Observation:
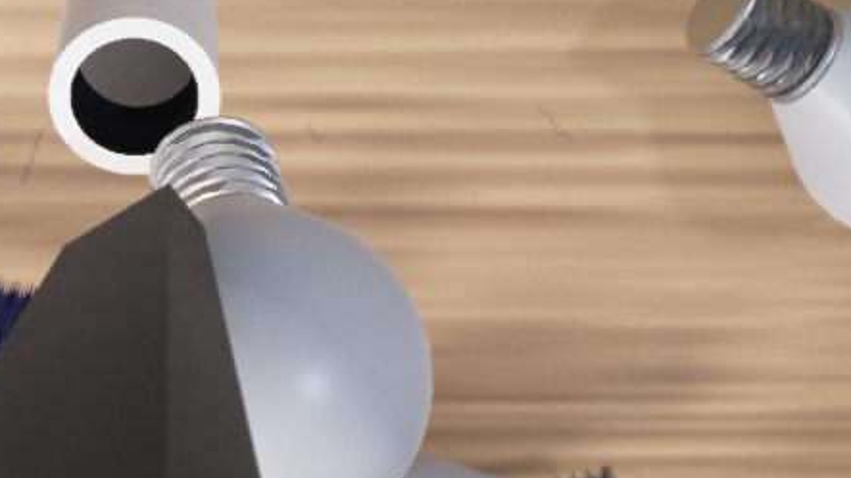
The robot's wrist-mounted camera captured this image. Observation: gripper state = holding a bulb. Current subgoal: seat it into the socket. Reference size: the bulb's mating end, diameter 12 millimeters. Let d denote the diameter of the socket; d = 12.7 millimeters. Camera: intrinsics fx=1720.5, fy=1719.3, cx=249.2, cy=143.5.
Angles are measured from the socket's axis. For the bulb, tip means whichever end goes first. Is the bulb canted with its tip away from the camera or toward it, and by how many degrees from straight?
Tip toward the camera, 11°
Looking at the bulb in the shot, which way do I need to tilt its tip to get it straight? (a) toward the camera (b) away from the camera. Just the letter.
b
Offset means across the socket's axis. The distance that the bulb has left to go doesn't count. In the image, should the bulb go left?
Yes
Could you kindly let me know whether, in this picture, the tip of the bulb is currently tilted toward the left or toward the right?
The tip is tilted toward the left.
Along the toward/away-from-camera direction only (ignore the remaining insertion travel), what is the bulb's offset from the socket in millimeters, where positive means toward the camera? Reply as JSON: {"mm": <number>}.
{"mm": -1.0}
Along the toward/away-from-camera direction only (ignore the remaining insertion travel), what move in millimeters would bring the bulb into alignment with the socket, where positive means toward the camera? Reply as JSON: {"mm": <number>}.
{"mm": 1.0}
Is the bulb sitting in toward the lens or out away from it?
out
